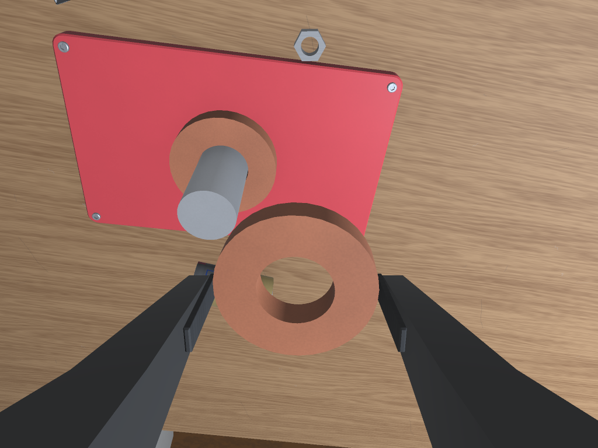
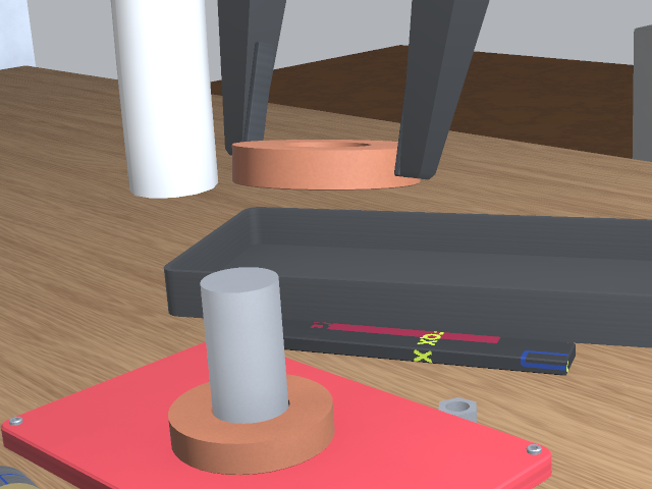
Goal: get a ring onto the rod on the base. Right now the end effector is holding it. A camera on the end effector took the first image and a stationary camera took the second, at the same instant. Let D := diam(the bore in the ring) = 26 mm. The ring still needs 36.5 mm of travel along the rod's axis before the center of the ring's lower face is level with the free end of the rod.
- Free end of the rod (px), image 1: [207, 216]
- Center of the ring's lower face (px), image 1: [297, 273]
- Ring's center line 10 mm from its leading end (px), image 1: [295, 290]
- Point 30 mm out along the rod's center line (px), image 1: [191, 261]
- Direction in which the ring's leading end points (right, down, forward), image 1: [0.05, -0.42, 0.91]
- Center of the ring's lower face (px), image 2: [326, 181]
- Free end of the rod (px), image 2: [239, 279]
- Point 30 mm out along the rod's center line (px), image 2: [231, 188]
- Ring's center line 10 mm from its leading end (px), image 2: [326, 147]
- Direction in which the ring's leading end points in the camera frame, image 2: [0.00, 0.99, 0.13]
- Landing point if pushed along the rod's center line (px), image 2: [333, 299]
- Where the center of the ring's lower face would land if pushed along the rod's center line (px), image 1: [297, 216]

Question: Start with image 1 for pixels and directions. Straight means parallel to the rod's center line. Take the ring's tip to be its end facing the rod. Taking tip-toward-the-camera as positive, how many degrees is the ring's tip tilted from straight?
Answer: -8.9 degrees

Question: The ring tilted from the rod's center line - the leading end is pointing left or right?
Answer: Right

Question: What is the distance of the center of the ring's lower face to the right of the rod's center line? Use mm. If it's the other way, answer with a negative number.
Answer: 37.6

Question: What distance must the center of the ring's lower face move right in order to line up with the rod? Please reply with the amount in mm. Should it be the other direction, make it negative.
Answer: -37.6

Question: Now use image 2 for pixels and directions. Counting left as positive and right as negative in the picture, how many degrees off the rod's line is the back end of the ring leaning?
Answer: -4.3°

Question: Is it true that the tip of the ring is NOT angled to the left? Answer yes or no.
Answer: no
